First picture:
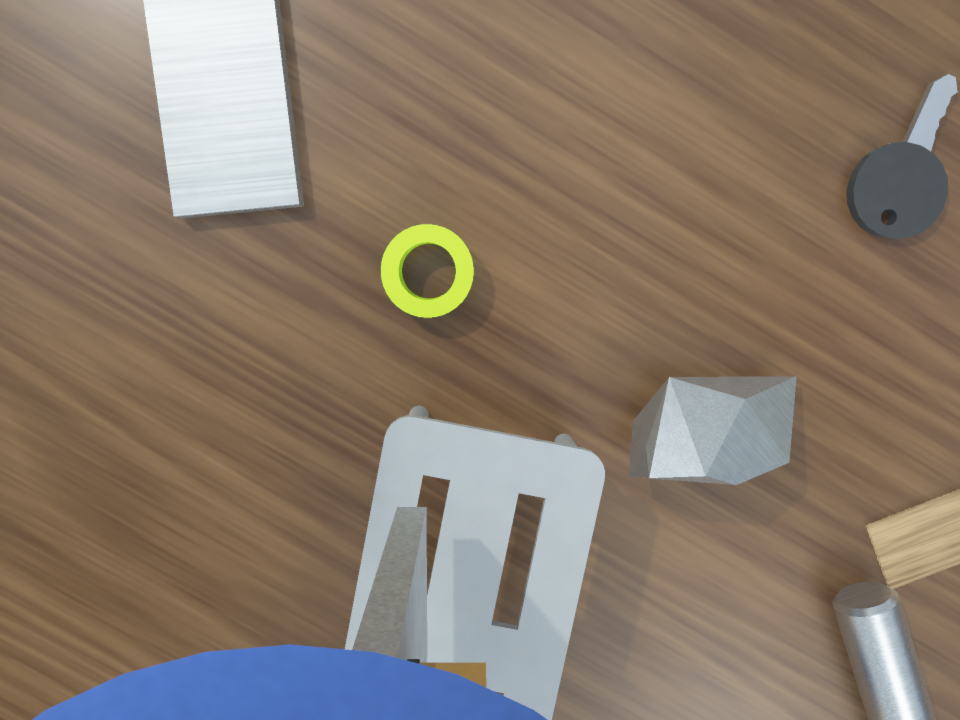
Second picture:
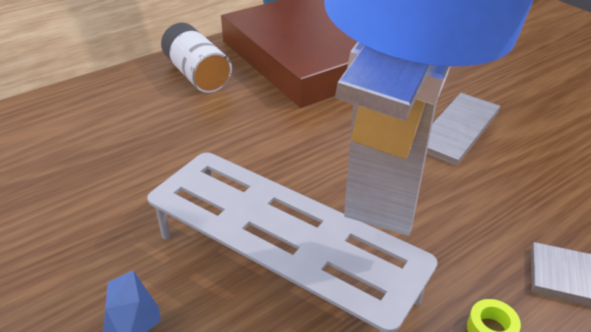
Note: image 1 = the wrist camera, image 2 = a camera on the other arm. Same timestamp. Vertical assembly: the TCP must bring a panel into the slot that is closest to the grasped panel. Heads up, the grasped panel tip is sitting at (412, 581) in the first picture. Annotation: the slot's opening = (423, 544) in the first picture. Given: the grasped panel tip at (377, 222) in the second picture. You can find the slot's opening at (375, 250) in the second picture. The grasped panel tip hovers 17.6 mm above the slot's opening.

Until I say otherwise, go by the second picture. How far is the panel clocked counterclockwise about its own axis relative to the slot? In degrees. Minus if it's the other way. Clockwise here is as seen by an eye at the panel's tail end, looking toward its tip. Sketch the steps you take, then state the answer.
Across its tip, its midline runs from (345, 213) to (410, 231)
Matched to the slot, that would run from (348, 209) to (408, 236)
So it's rolled about 11° counterclockwise
Answer: 11
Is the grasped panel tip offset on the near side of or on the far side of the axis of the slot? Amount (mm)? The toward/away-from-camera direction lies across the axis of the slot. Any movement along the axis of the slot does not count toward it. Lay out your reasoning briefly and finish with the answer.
The second picture: tip at (377, 222), slot at (375, 250)
The first picture: tip at (412, 581), slot at (423, 544)
Let g be the gap along the axis, d the offset away from the second picture's camera, and s the offset to the right in the second picture
s ≈ -0.9 mm
In the second picture it looks 12.8 mm out along the axis: 0.67 g + 0.74 d = 12.8
In the first picture it looks -0.9 mm across the axis (right is positive): -0.93 d - 0.36 s = -0.9
Solving: g = 17.7 mm, d = 1.3 mm
Answer: 1.3 mm to the far side
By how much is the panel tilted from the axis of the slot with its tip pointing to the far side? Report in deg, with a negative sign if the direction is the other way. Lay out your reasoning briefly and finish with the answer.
Tip at (377, 222)
30 mm back along its center line: (384, 172)
If it were straight, that would be at (384, 172)
The difference has a component of 0.0 px to the near side
At about 1.51 px/mm, that's 0.0 / 1.51 = 0.0 mm
Its tail end leans asin(0.0 / 30) = 0° that way
Answer: 0
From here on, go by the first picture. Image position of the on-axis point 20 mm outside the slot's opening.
(417, 580)
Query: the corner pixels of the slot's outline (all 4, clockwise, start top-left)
(423, 474), (450, 480), (424, 612), (397, 607)
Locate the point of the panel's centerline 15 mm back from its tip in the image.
(406, 615)
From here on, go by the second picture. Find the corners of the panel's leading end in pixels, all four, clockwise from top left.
(347, 209), (412, 227), (409, 236), (343, 217)
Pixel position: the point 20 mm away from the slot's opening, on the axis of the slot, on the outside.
(379, 220)
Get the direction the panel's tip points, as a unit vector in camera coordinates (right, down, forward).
[0.00, 0.77, 0.64]
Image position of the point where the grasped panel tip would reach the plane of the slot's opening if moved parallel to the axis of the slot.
(374, 248)
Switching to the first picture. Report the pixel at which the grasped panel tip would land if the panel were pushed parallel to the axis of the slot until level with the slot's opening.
(418, 549)
